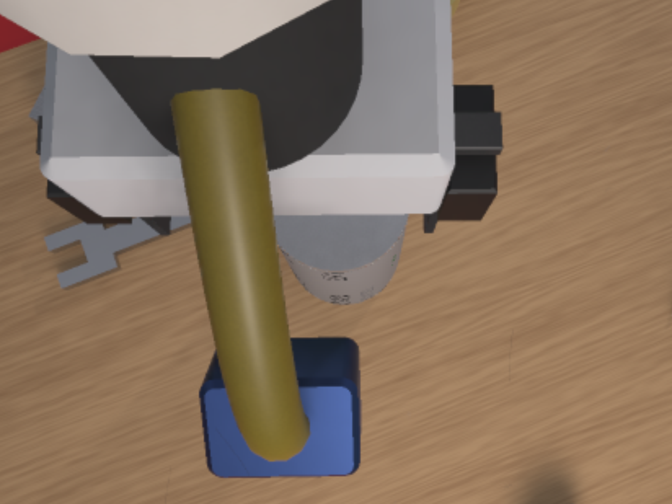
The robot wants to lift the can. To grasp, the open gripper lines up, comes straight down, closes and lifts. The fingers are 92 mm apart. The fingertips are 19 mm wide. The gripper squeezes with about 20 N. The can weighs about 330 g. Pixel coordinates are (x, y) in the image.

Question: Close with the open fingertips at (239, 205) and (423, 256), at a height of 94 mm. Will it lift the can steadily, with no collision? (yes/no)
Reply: yes
